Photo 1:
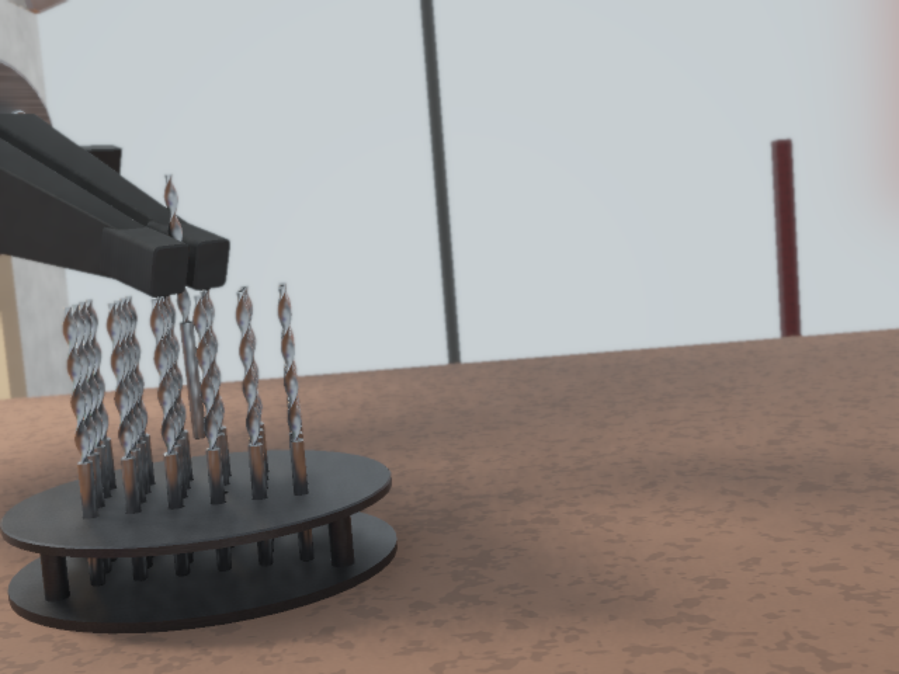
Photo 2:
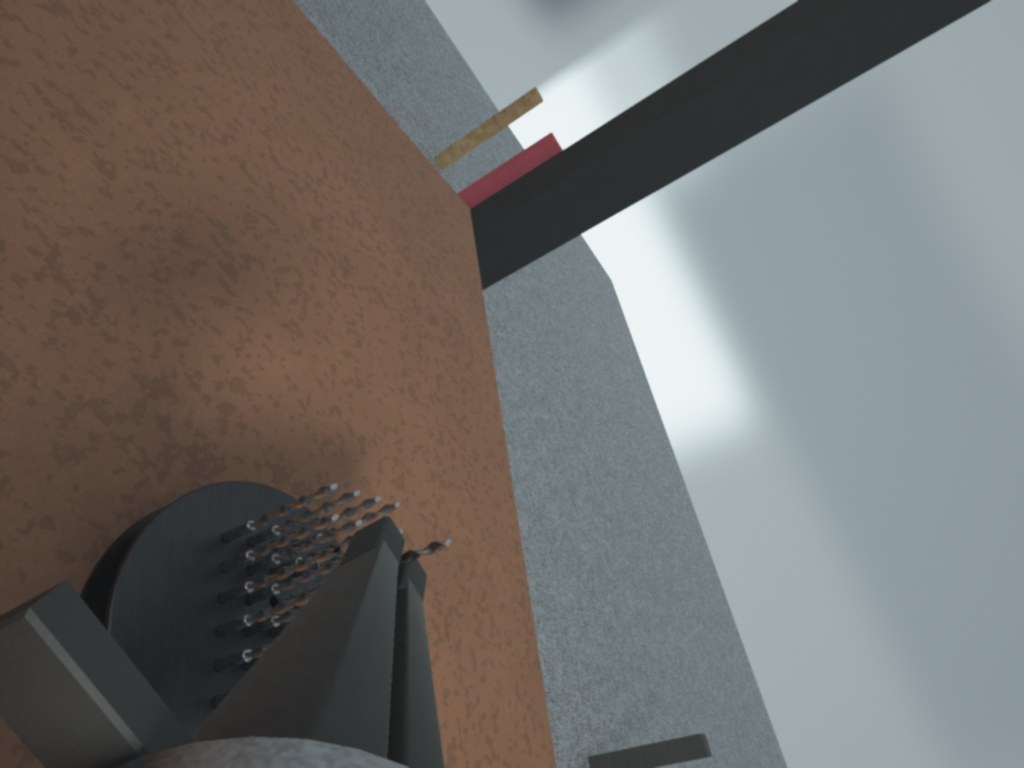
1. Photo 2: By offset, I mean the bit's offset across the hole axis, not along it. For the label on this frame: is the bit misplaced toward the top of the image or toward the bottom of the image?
Bottom

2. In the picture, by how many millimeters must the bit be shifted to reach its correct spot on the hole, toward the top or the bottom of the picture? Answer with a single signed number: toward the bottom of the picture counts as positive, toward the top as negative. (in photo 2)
-1 mm

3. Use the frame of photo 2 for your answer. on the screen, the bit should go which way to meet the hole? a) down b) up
b

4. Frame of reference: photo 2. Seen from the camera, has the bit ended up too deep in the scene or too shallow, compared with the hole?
Too shallow

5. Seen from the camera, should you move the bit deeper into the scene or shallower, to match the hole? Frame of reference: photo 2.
Deeper

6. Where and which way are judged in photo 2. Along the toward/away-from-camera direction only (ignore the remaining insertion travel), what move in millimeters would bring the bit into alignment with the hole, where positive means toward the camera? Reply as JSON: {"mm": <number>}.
{"mm": -8}
